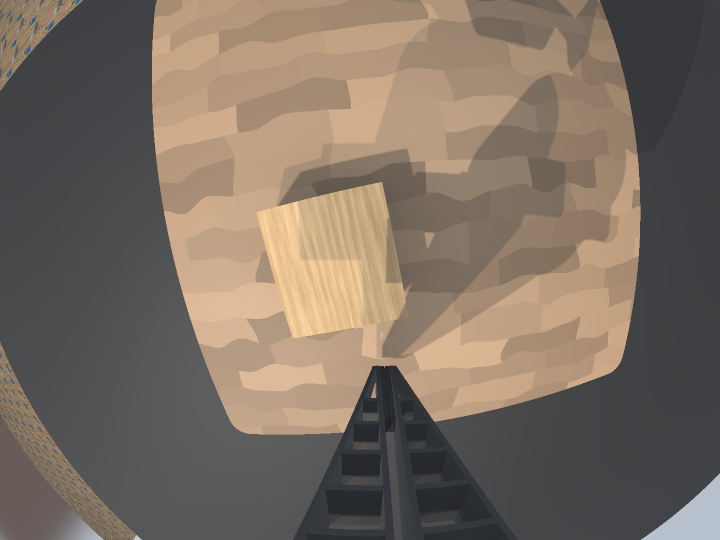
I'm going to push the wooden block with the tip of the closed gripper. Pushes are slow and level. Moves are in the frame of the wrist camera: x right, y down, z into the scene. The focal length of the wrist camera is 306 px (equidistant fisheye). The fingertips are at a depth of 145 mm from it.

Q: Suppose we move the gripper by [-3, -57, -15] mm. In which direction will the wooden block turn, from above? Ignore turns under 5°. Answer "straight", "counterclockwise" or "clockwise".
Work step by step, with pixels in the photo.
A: The push goes from [384, 372] to [381, 254].
In the photo, it goes mostly up.
The center of mass is at [336, 257].
The push's line passes right of the center of mass.
Pushing up, right of the center of mass, turns it counterclockwise.
Answer: counterclockwise

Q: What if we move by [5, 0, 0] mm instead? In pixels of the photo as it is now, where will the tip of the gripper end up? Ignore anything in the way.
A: [394, 372]

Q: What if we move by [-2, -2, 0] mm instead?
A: [379, 368]

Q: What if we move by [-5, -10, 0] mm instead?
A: [374, 353]
